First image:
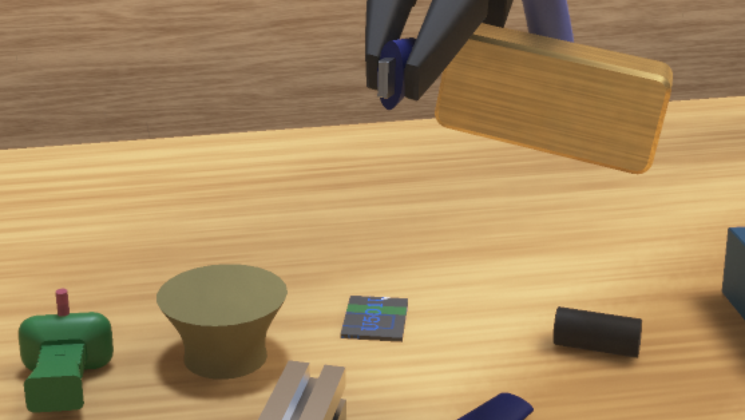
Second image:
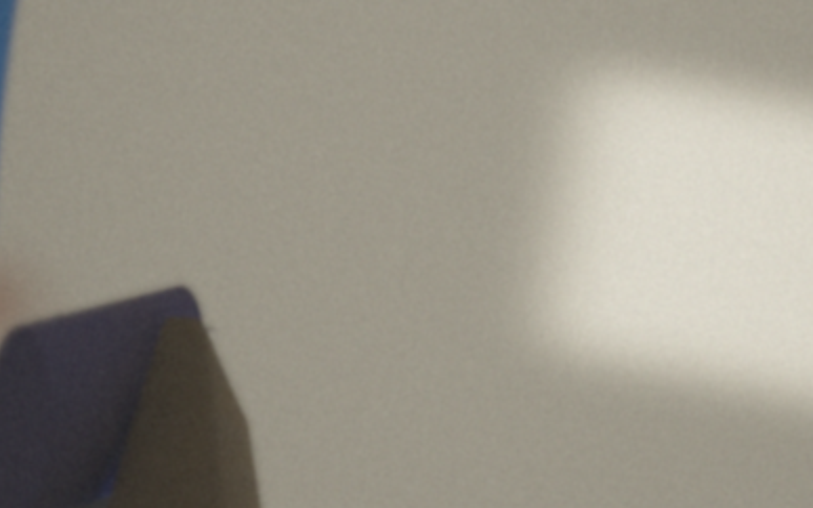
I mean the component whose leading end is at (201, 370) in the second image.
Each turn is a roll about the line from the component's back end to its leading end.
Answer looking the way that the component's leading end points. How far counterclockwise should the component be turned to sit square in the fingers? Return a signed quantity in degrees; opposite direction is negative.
+10.9
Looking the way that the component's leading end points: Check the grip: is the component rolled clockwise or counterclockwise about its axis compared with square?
Clockwise
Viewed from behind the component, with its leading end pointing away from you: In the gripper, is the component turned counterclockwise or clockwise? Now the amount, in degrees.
Clockwise, 10.9°
